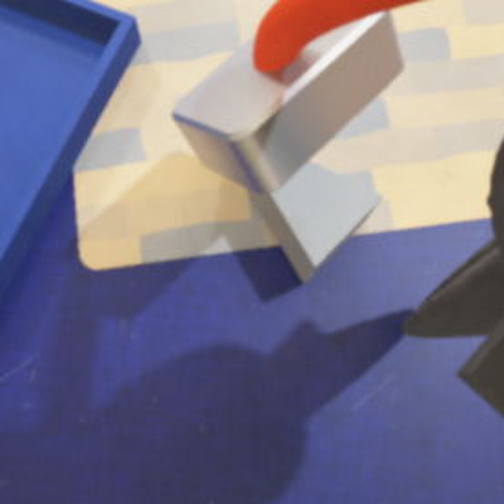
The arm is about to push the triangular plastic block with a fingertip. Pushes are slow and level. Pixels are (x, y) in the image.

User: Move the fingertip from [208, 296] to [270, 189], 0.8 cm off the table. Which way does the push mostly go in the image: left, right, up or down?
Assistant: up

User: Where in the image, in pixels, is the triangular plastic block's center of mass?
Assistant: [302, 206]

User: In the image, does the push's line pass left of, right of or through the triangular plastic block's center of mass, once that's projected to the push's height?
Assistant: Left of it

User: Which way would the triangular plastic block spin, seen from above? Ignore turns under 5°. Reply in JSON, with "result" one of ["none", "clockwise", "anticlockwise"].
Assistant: {"result": "clockwise"}
